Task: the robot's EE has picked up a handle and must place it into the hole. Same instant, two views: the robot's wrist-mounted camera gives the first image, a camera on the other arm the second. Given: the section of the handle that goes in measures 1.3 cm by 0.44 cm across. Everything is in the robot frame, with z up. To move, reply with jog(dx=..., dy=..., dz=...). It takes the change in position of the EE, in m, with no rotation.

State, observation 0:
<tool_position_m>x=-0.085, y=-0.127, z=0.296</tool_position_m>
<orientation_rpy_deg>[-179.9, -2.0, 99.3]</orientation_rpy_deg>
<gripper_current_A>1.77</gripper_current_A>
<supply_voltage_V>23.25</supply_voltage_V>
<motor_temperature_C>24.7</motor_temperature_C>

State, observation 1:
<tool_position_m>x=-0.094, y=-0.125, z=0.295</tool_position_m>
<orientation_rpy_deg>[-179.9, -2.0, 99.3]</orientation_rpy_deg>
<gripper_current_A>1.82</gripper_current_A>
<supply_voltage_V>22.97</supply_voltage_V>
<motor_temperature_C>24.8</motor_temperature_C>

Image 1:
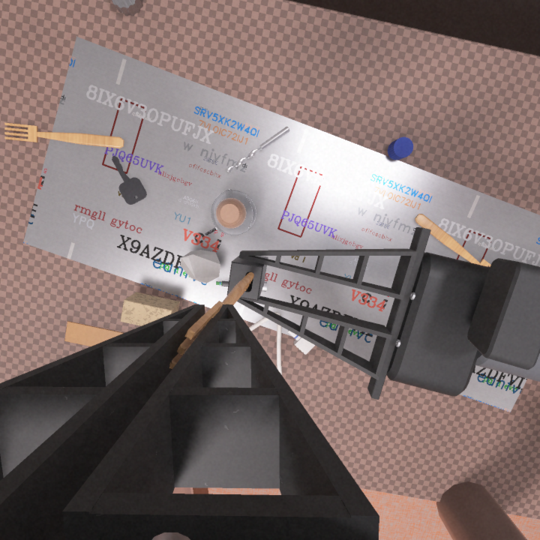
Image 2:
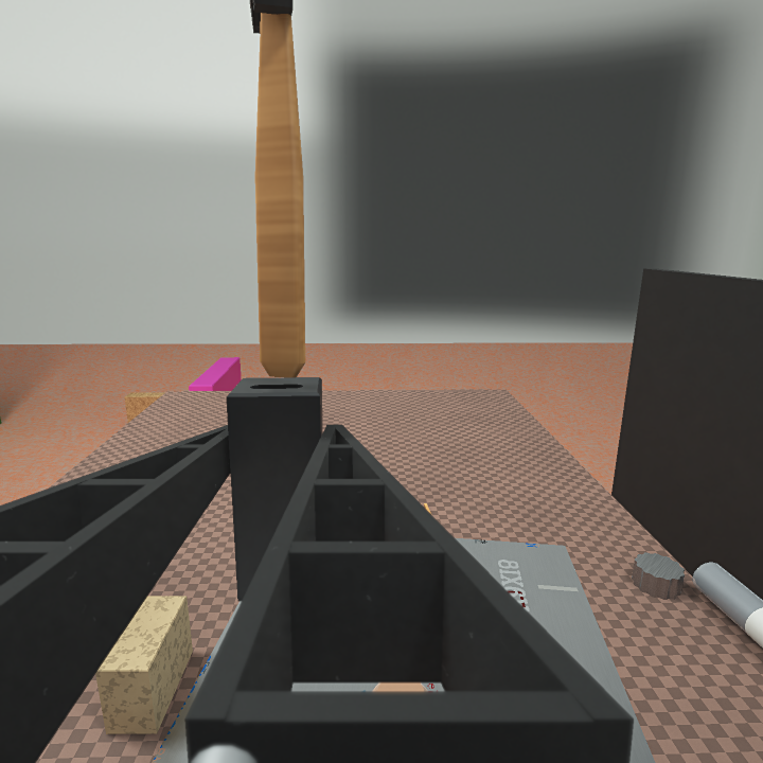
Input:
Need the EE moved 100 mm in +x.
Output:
jog(dx=0.100, dy=0.000, dz=0.000)

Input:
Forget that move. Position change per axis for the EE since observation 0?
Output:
x=-0.009, y=0.002, z=-0.001
